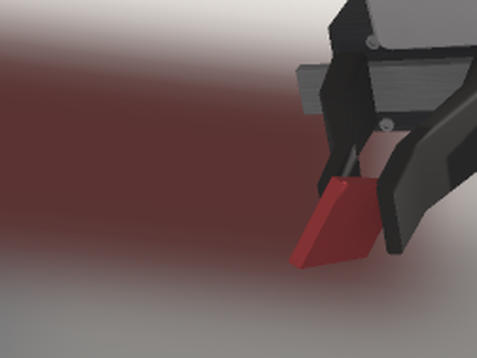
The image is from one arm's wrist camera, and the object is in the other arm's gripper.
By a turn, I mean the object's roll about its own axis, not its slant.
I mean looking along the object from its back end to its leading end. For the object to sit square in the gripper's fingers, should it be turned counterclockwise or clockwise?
Clockwise
